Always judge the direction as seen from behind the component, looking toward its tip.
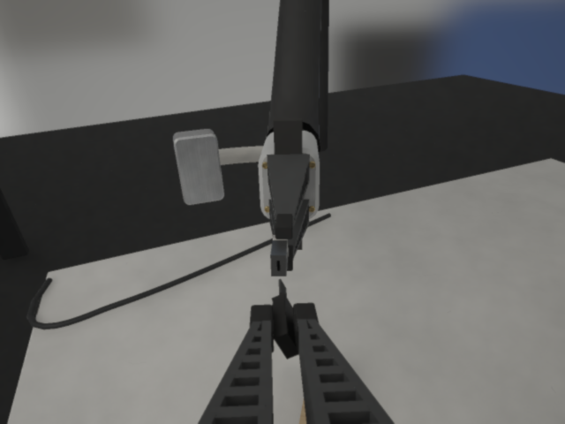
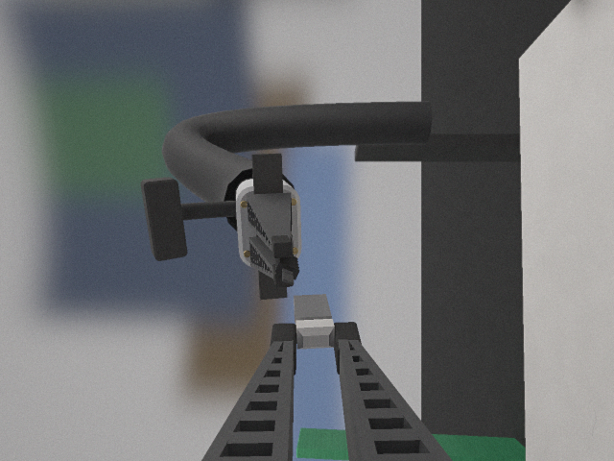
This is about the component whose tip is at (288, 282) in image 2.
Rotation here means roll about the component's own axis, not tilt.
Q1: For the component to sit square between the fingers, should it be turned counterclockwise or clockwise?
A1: Clockwise
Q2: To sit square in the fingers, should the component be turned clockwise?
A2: Yes
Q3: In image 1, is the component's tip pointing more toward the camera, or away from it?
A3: Away
